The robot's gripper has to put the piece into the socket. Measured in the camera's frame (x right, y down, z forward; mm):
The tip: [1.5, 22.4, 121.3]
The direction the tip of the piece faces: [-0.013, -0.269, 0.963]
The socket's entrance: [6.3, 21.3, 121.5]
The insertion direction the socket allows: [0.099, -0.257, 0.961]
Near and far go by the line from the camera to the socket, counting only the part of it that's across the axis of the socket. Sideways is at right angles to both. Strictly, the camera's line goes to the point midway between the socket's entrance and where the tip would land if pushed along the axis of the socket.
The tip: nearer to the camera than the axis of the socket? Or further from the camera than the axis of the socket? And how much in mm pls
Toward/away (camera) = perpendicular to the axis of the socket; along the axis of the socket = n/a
1.6 mm further
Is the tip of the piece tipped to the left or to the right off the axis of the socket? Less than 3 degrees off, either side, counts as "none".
left
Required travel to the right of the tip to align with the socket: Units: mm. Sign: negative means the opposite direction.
4.5
